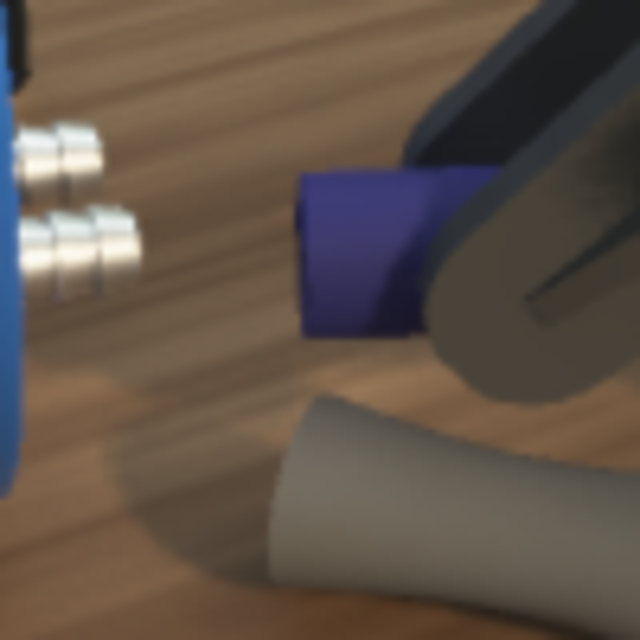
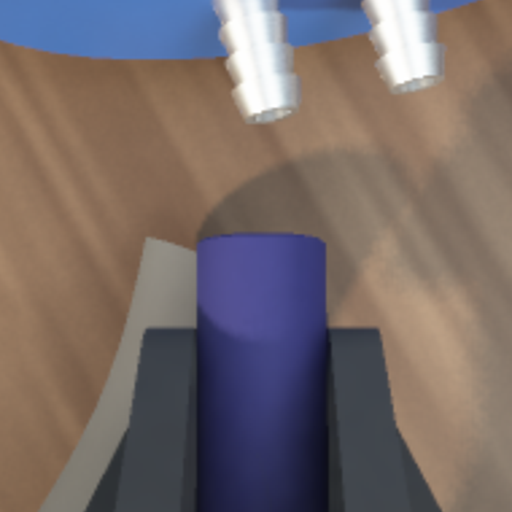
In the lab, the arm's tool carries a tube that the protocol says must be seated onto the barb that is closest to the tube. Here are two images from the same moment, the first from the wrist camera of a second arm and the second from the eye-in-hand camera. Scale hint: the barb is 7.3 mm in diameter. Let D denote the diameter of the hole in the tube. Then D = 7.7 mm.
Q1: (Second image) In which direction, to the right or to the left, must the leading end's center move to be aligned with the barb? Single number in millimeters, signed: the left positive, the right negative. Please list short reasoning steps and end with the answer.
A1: Leading end at x=261, y=242, barb at x=272, y=115
Gap along the axis ≈ 12.5 mm
Pushed straight on, it lands at x=235, y=124
Its miss has a component of 37.8 px to the left
Scale that way ≈ 9.79 px/mm
Offset = 37.8 / 9.79 = 3.9 mm
Answer: -3.9
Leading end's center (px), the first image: x=300, y=256
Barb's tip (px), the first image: x=132, y=247
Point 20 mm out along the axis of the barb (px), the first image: x=378, y=217
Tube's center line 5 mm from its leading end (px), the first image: x=364, y=254
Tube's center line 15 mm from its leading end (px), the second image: x=261, y=391
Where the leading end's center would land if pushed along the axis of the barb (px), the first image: x=143, y=275
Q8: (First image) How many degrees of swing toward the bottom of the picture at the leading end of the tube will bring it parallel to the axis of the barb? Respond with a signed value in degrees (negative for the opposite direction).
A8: 5
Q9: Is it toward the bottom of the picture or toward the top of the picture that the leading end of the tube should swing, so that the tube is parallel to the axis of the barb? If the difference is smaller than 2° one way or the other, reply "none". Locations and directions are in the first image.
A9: Down
